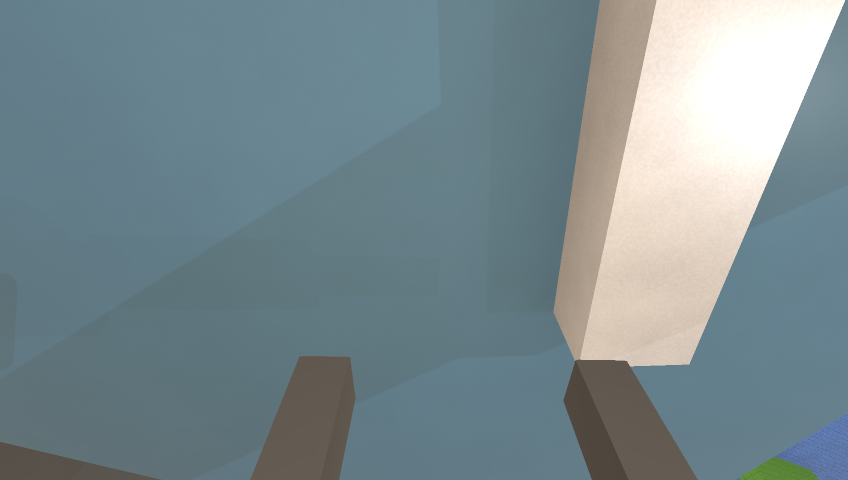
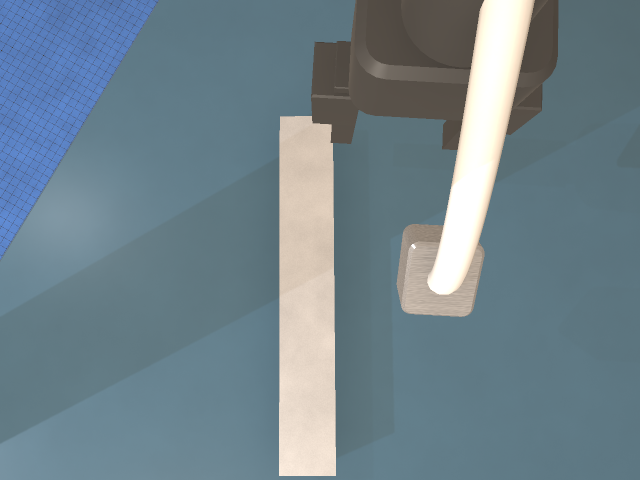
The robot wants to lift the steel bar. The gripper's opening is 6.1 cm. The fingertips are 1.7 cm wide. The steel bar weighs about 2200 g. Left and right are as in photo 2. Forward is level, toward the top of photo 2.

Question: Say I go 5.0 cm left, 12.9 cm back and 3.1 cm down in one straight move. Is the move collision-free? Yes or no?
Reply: No
